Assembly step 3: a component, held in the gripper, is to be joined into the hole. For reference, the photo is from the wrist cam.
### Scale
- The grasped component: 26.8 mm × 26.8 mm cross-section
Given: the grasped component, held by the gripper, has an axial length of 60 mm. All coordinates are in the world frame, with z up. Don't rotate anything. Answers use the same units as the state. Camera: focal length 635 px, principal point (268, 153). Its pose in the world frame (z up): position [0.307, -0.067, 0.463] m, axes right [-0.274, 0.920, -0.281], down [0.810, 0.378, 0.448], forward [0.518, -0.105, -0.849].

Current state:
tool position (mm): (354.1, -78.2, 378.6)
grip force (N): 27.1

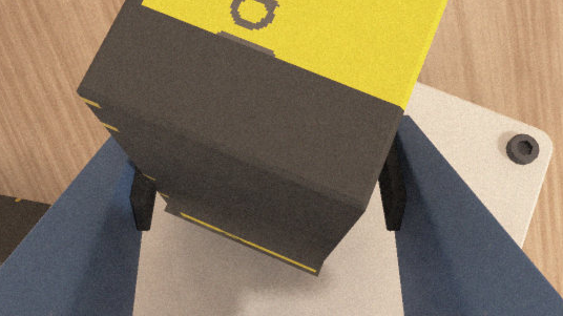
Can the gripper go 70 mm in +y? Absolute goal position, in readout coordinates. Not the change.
(354.1, -8.2, 378.6)
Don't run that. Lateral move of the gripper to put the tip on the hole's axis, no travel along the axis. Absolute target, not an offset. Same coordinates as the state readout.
(353.6, -78.7, 378.1)
